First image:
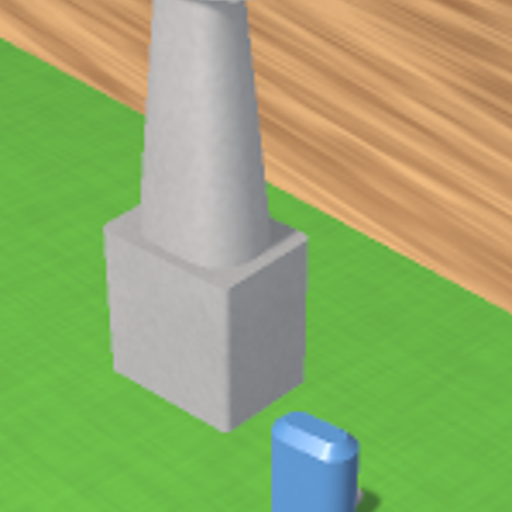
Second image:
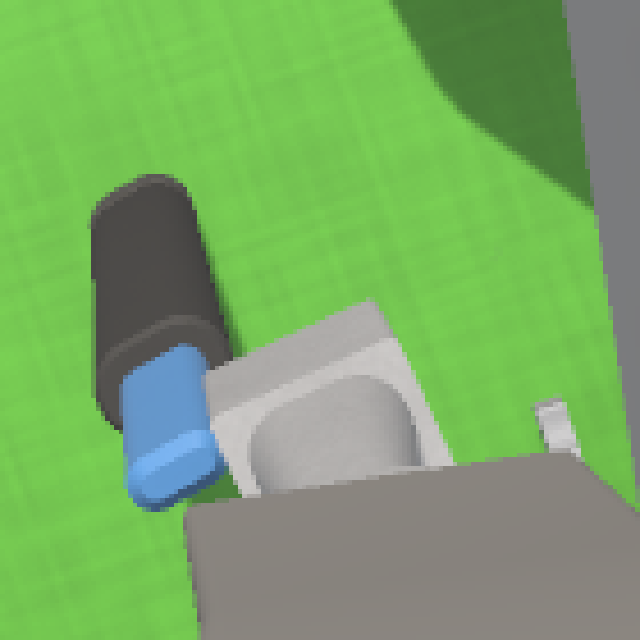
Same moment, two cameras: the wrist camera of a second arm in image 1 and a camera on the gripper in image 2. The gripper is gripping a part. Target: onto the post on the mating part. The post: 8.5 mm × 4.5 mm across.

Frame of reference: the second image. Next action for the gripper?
Turn the part 5 degrees anticlockwise, as seen from its rear end. Move the part 10.6 mm to the left and 6.0 mm toward the bottom of the picture. Then guide it straight on.
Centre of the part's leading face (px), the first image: (208, 375)
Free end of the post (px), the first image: (315, 427)
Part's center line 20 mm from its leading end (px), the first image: (203, 179)
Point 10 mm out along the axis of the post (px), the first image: (318, 331)
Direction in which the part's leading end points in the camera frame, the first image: [0.05, 0.71, 0.70]
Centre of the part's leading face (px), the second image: (315, 398)
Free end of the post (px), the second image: (178, 474)
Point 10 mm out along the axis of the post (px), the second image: (183, 509)
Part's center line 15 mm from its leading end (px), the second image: (332, 446)
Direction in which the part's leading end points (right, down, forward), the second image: [0.02, -0.01, 1.00]
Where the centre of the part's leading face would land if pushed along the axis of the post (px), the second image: (315, 397)
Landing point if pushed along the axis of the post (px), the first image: (208, 377)
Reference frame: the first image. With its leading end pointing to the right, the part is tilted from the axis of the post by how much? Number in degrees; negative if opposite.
0
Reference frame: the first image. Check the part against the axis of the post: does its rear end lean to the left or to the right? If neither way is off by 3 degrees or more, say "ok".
ok
